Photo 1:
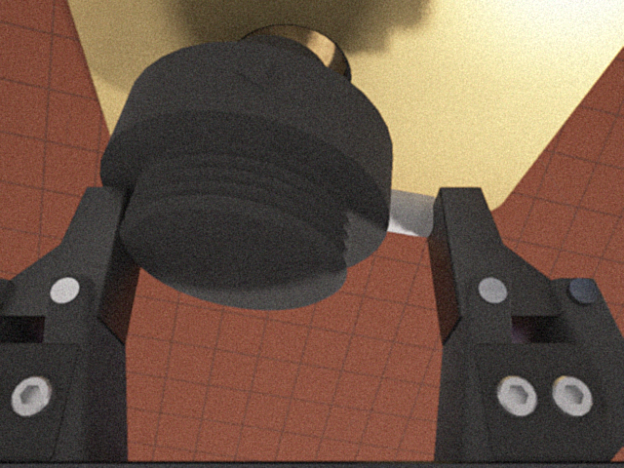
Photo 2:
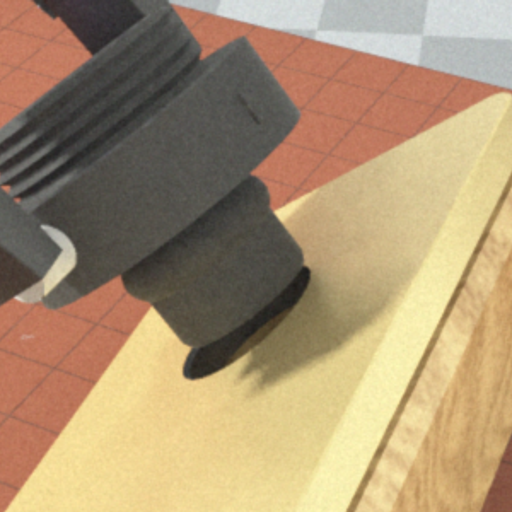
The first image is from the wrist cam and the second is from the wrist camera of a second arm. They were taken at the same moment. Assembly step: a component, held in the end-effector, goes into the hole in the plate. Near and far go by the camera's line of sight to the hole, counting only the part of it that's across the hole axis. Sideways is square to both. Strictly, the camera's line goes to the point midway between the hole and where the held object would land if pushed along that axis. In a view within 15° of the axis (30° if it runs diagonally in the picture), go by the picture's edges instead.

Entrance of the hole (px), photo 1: (288, 78)
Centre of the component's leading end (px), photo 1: (276, 82)
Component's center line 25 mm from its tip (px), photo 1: (257, 163)
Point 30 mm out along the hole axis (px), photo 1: (280, 176)
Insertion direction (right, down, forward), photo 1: [0.03, -0.86, 0.52]
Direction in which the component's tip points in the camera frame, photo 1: [0.13, -0.85, 0.51]
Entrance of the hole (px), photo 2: (245, 321)
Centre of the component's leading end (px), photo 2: (246, 301)
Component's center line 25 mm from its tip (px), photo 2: (162, 194)
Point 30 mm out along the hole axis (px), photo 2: (137, 199)
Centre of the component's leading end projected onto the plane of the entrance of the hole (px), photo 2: (254, 310)
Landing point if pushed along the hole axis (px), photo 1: (276, 75)
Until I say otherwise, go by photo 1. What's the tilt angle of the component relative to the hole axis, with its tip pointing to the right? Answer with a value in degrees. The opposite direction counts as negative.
5
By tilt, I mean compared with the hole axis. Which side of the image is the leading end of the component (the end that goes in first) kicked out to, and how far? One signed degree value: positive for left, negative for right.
-5°
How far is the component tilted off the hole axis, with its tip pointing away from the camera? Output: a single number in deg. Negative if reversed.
-1
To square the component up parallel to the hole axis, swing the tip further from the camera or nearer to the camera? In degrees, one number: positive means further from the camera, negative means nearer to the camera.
1
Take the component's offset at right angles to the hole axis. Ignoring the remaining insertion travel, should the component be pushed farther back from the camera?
Yes.
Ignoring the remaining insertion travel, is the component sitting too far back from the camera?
No.
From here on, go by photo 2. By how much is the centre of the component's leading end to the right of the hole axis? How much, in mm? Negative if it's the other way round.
2.5
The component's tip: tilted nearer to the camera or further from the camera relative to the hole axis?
Nearer
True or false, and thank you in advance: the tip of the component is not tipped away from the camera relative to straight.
True
